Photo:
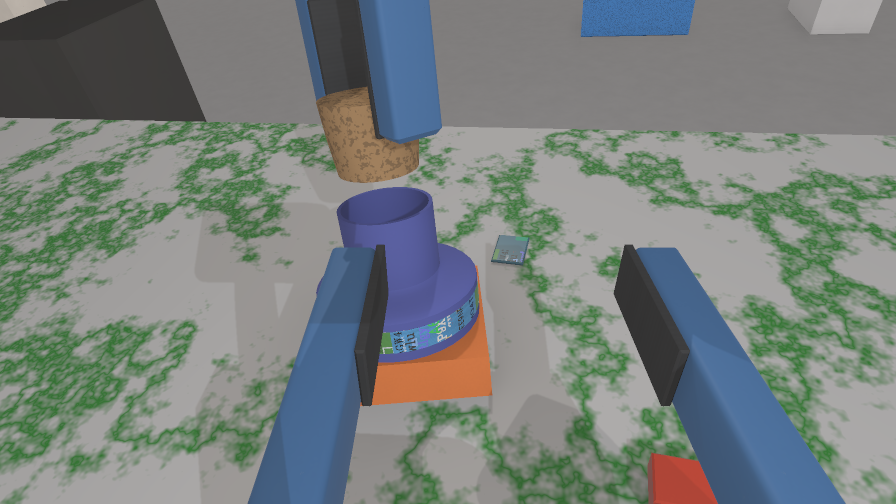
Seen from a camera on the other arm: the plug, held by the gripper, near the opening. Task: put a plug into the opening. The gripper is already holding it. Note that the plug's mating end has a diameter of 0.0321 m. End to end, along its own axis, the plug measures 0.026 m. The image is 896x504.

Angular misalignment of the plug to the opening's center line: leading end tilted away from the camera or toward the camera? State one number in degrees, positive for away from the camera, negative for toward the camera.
0
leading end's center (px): (378, 168)
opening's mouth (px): (384, 204)
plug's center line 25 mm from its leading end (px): (367, 97)
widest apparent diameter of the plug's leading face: 81 px
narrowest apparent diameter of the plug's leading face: 25 px
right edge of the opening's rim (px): (428, 197)
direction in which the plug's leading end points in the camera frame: [0.10, 0.88, 0.47]
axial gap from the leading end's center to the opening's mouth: 14.2 mm
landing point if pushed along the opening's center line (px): (384, 204)
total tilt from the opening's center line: 0°
